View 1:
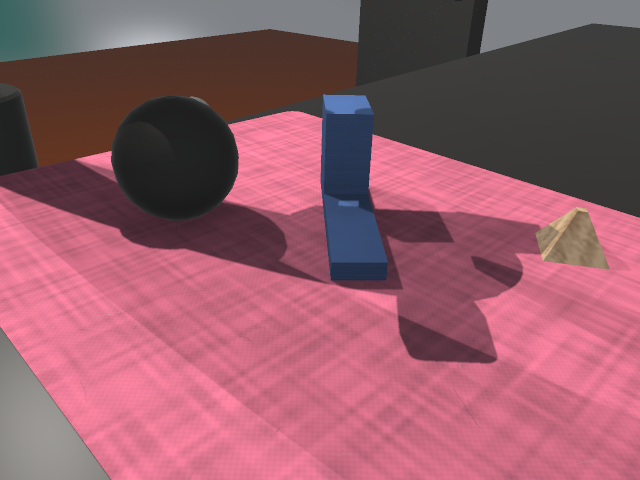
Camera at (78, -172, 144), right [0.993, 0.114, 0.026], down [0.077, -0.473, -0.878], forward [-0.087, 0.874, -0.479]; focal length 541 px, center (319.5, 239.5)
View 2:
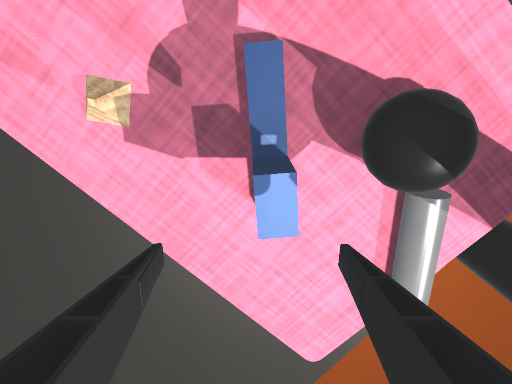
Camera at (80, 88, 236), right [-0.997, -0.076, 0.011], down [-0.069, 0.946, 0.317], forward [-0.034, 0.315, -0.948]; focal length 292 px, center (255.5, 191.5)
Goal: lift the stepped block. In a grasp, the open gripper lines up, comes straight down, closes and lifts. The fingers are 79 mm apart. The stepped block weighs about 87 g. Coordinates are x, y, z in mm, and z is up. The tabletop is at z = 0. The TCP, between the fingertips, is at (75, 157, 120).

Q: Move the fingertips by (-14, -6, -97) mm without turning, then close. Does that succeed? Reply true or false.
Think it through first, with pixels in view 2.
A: Open fingertips: (218, 181) and (322, 182)
Their height above the table: 23 mm
Way in: clear.
The fingers overlap it by 37 mm from their tips.
Width at the pads: 27 mm
Once gripped, the pads press on it head-on.
Weight: about 87 g
Center of mass: (271, 170), 10 mm horizontally from the middle of where it's gripped
The pads can hold that.
Answer: true

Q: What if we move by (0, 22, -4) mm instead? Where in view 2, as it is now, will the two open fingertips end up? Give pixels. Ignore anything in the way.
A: (167, 290) and (329, 290)

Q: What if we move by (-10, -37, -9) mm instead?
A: (191, 170) and (370, 171)

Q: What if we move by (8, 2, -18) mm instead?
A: (158, 238) and (313, 238)

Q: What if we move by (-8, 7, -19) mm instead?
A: (190, 248) and (342, 248)
